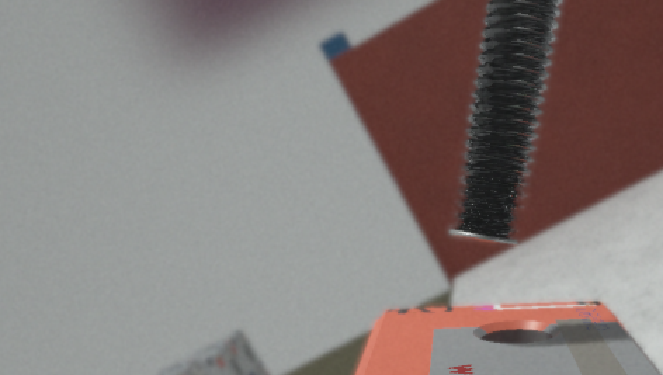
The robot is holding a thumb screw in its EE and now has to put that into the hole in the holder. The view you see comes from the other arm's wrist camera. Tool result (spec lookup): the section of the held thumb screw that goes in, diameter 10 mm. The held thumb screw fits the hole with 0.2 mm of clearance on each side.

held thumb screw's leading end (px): (483, 240)
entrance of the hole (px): (516, 331)
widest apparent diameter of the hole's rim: 73 px
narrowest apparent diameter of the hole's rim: 19 px
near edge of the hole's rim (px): (517, 341)
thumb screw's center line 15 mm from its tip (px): (502, 129)
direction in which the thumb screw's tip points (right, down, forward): [-0.17, 0.98, 0.13]
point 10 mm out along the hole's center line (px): (515, 262)
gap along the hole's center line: 14 mm
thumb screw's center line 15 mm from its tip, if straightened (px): (479, 126)
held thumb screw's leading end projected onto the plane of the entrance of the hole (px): (486, 337)

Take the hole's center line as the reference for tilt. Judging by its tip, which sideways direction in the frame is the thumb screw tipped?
Left

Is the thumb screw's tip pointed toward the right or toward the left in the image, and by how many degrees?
Toward the left, 12°

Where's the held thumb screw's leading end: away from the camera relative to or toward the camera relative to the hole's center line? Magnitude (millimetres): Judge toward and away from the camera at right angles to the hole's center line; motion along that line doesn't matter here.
3 mm toward

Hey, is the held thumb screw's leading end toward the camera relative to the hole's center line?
yes

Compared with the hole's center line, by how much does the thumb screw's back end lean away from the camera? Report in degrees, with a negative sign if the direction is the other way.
+8

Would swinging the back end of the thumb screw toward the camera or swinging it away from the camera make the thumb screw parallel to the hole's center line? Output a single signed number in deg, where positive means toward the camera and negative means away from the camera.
+8

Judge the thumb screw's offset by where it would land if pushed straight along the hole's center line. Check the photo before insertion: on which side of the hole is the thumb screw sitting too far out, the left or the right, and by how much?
The left, 4 mm

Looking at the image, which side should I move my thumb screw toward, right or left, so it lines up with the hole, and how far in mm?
Right, 4 mm
